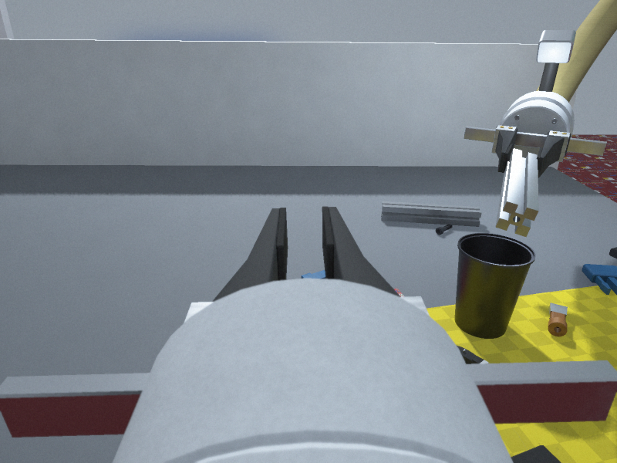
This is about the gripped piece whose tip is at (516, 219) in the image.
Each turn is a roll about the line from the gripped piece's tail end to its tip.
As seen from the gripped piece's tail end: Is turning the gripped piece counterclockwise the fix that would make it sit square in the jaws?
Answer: No

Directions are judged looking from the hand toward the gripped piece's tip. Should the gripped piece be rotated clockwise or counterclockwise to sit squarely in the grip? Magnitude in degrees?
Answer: Clockwise, 10°

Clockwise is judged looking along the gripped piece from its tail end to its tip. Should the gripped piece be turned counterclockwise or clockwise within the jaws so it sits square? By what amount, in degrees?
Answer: Clockwise, 10°
